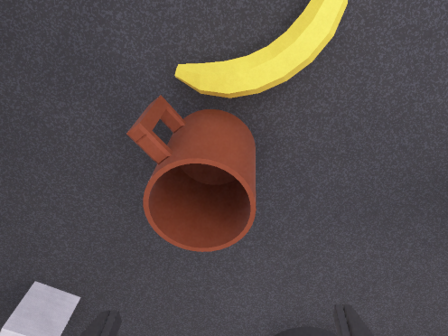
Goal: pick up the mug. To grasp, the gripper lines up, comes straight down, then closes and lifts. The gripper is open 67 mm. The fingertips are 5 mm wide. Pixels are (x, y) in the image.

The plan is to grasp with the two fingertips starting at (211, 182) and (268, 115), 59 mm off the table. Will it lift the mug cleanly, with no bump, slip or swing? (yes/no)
yes
